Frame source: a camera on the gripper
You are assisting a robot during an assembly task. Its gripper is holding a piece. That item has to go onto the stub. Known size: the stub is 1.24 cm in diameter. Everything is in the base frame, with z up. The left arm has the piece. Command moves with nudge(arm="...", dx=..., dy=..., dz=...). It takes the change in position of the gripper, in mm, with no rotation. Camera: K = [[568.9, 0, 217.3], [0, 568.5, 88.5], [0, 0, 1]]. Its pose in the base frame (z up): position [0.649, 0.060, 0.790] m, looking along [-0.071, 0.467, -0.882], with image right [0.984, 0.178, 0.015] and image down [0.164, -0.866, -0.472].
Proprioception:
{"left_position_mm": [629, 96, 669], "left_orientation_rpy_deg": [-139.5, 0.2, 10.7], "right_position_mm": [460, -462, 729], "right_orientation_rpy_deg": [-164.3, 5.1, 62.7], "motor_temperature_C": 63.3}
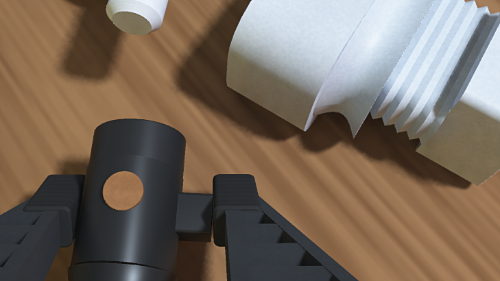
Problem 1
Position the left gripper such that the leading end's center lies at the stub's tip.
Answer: nudge(arm="left", dx=-6, dy=21, dz=12)
